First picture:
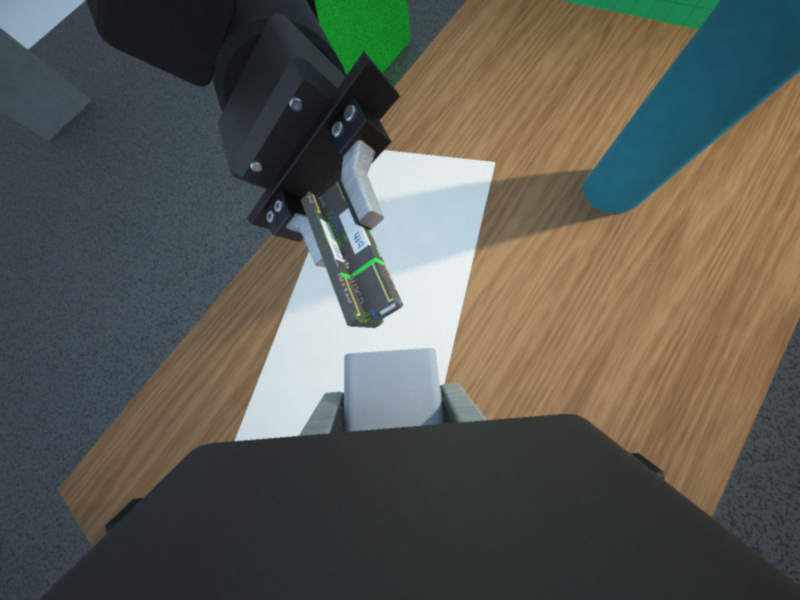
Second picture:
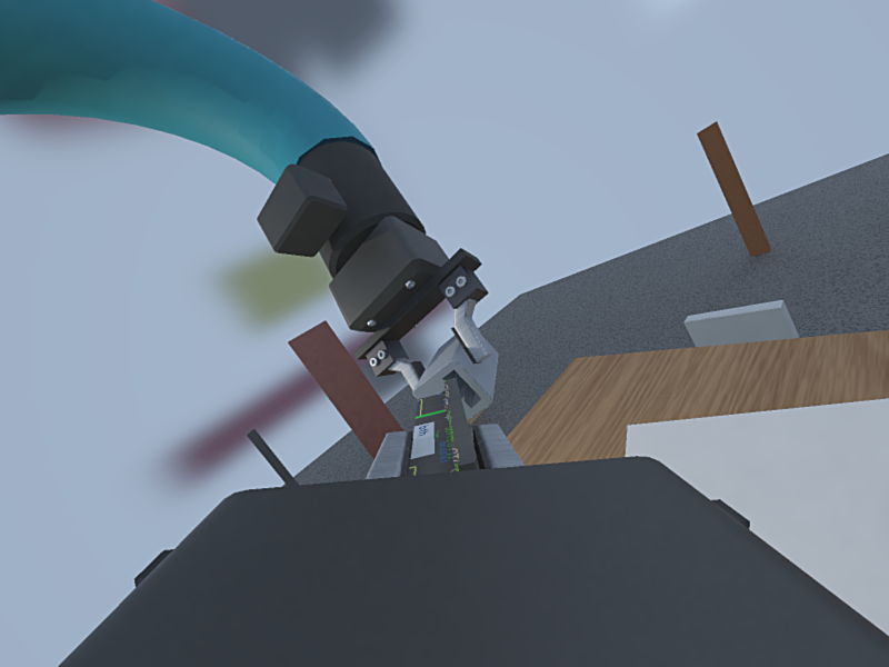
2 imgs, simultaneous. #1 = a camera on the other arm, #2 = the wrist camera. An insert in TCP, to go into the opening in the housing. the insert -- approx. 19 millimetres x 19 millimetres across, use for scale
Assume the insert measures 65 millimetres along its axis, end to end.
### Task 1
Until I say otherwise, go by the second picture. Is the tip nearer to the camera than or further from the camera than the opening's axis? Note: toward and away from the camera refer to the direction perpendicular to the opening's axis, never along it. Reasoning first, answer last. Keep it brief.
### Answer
The second picture: tip at (440, 401), opening at (453, 396)
The first picture: tip at (380, 317), opening at (387, 356)
Let g be the gap along the axis, d the offset away from the second picture's camera, and s the offset to the right in the second picture
s ≈ -4.9 mm
In the second picture it looks 4.2 mm out along the axis: 0.56 g + 0.83 d + 0.02 s = 4.2
In the first picture it looks 15.0 mm out along the axis: 0.99 g - 0.06 d - 0.11 s = 15.0
Solving: g = 14.3 mm, d = -4.5 mm
Answer: Nearer
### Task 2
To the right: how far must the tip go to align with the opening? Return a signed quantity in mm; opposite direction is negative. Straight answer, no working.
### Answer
+4.9
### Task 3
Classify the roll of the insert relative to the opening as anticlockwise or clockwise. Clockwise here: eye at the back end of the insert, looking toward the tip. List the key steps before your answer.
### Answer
Across its tip, its midline runs from (421, 405) to (458, 396)
Matched to the opening, that would run from (426, 413) to (454, 388)
So it's rolled about 30° clockwise
Answer: Clockwise
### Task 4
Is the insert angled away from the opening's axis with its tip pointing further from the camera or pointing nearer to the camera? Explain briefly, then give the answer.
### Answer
Tip at (440, 401)
50 mm back along its center line: (444, 465)
If it were straight, that would be at (402, 491)
The difference has a component of 33.0 px nearer to the camera
At about 2.41 px/mm, that's 33.0 / 2.41 = 13.7 mm
Its back end leans asin(13.7 / 50) = 16° that way, so its tip points further from the camera
Answer: Further
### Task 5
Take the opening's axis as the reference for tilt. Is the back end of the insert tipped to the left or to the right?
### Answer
right
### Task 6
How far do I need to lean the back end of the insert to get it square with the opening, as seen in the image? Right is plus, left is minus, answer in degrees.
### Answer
-10°
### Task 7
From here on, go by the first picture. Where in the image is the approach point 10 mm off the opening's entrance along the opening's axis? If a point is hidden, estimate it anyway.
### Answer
(385, 331)
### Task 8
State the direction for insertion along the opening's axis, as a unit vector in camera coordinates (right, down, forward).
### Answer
[0.07, 0.94, -0.33]
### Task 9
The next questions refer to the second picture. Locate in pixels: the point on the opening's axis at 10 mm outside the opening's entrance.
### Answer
(449, 407)
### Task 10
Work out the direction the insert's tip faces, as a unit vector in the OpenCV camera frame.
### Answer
[-0.04, -0.15, 0.99]
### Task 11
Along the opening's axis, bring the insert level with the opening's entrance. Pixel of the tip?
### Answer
(446, 385)
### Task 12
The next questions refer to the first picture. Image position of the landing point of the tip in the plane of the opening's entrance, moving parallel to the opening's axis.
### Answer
(382, 354)
